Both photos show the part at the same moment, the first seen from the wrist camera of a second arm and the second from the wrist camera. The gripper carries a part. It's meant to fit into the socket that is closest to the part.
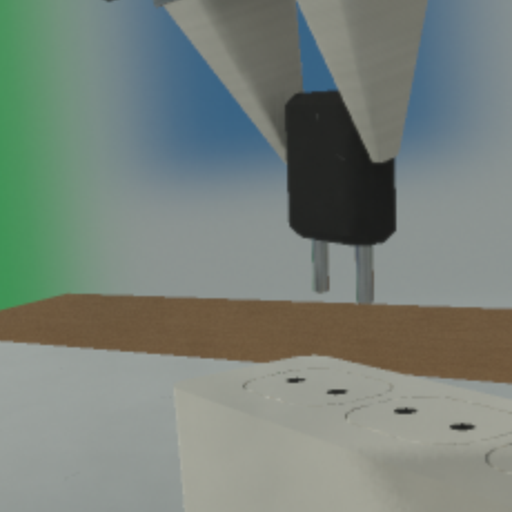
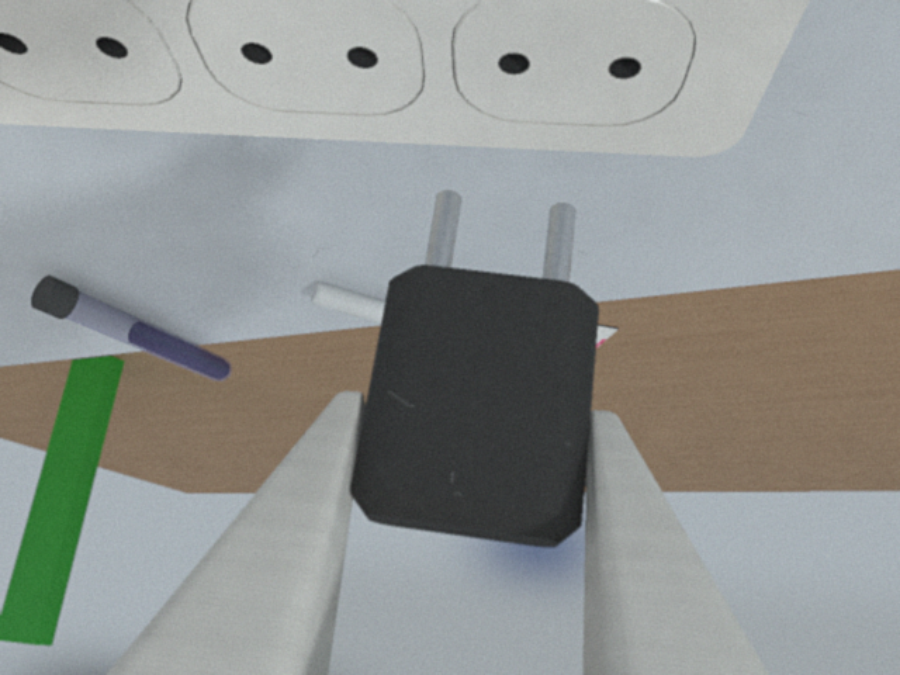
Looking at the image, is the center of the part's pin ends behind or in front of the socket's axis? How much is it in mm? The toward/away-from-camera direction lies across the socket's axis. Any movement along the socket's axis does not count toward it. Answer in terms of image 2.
4 mm behind
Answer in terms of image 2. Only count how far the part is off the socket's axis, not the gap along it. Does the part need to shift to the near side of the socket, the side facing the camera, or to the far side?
near
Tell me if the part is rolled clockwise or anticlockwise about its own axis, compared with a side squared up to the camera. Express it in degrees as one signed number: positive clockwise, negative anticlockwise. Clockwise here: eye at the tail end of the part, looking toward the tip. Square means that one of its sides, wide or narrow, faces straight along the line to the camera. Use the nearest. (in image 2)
-2
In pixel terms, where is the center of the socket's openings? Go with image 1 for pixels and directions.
(315, 385)
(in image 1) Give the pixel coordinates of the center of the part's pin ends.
(342, 297)
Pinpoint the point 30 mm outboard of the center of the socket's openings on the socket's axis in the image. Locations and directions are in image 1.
(308, 279)
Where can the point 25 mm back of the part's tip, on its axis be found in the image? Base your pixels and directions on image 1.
(340, 204)
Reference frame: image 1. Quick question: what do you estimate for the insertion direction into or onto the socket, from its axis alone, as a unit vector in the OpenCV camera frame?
[0.10, 0.99, 0.14]
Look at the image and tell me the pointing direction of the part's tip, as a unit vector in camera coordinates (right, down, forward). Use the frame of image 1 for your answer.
[0.07, 0.98, 0.19]
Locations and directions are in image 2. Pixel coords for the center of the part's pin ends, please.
(506, 201)
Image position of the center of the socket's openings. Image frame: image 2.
(569, 66)
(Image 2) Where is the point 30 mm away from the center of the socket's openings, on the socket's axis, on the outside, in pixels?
(563, 217)
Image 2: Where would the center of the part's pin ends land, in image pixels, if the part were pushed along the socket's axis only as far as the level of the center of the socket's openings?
(514, 79)
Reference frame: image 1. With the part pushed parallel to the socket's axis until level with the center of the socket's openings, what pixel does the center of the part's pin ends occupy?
(348, 389)
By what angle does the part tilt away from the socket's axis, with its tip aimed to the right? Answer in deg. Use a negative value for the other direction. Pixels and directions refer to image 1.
-2
